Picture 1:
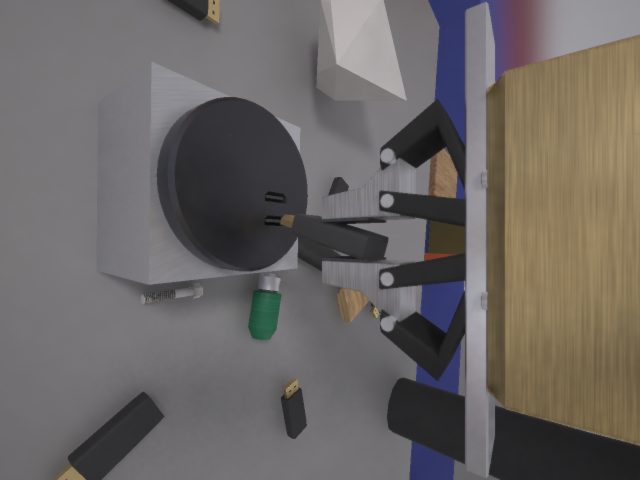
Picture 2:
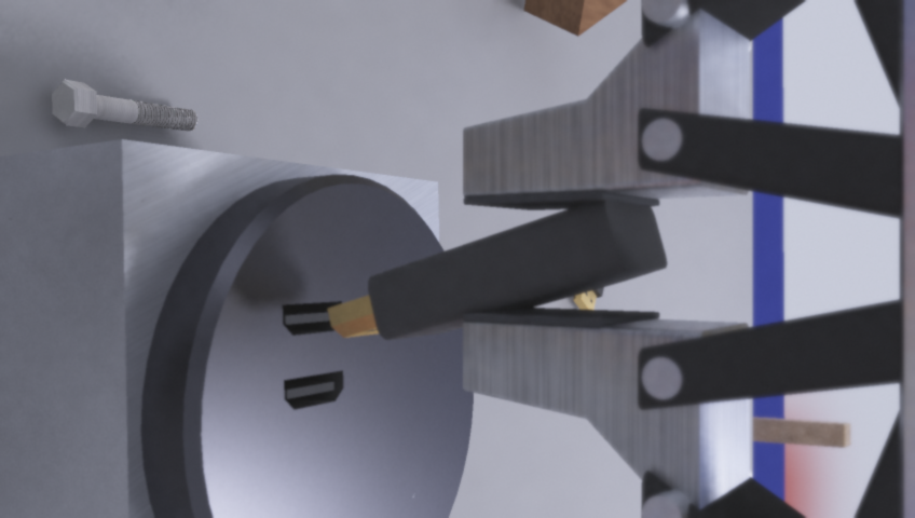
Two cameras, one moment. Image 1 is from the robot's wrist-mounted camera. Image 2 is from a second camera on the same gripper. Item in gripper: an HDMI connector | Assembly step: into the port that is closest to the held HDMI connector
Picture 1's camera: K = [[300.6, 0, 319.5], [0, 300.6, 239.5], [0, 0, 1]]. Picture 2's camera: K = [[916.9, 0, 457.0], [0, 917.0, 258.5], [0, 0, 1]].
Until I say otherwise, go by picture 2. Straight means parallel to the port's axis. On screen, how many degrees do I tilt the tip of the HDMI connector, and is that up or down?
14°, up

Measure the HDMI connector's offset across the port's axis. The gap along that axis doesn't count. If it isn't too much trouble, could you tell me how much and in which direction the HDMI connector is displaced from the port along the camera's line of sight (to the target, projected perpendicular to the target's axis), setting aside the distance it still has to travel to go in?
0.9 mm toward the camera
